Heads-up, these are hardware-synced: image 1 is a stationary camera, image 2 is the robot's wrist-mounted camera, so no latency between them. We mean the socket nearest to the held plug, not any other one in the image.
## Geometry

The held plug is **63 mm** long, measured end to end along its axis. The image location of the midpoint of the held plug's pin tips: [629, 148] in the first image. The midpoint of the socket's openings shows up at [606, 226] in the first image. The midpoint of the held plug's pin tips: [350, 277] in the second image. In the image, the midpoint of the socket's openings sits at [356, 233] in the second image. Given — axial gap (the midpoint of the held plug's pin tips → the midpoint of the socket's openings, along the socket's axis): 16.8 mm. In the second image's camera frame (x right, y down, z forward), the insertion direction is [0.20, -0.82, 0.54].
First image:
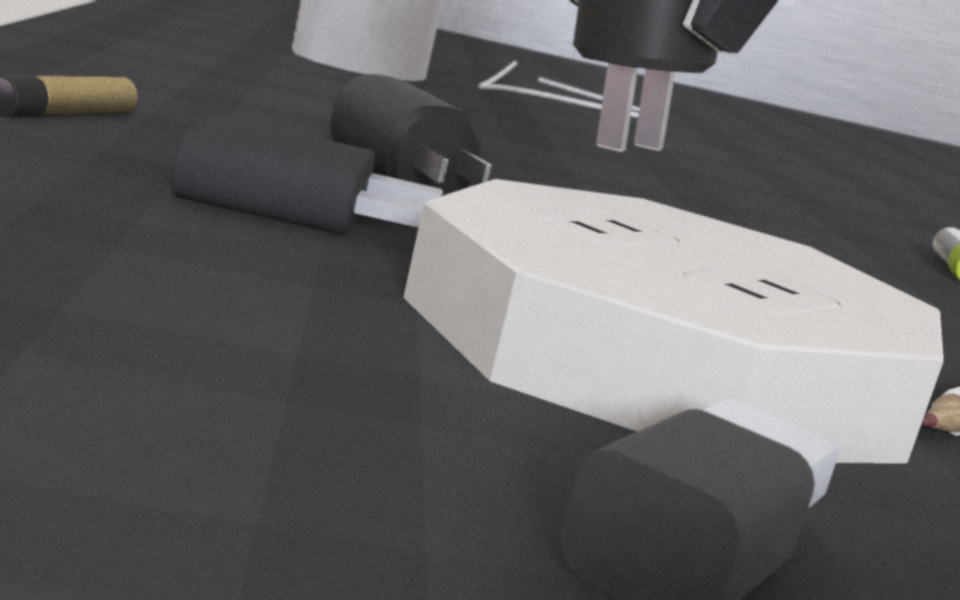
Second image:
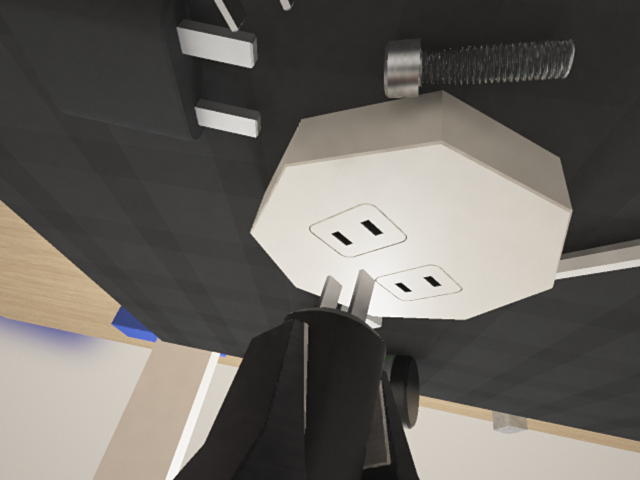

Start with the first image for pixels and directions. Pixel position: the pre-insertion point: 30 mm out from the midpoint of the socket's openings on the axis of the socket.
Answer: [643, 84]

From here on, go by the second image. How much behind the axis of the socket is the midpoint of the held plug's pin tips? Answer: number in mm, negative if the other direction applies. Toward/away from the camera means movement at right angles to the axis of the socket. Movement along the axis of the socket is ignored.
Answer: -1

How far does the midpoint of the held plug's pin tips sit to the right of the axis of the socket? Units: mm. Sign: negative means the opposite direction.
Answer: 1

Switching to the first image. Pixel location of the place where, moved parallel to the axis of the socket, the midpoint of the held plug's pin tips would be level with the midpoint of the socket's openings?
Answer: [608, 226]

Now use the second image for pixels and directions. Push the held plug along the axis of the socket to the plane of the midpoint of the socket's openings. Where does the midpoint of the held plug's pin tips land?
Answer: [358, 232]

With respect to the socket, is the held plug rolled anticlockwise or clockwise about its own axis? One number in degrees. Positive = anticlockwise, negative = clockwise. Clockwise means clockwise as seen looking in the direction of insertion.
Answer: -2

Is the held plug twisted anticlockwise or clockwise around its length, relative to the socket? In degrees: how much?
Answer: 2 deg clockwise

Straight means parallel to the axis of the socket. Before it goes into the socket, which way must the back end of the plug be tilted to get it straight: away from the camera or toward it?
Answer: The back end must be tilted 2° away from the camera.

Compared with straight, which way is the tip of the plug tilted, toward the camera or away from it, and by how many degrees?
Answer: Away from the camera, 2°

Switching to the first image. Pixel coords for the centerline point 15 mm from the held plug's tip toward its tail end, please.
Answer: [640, 74]

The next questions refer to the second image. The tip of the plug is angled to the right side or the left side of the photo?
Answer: It is angled to the right side.

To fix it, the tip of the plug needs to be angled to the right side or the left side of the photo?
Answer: It needs to be angled to the left side.

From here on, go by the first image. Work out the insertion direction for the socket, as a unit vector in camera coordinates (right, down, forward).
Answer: [-0.22, 0.93, 0.28]

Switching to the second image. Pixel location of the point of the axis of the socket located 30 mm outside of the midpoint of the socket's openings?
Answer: [341, 318]

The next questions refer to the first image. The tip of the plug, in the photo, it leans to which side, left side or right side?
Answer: right

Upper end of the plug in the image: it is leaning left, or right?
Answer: left

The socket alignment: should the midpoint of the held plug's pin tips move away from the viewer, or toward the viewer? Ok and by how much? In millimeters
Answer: 1 mm toward

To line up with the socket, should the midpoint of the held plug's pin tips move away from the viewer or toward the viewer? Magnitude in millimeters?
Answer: 1 mm toward
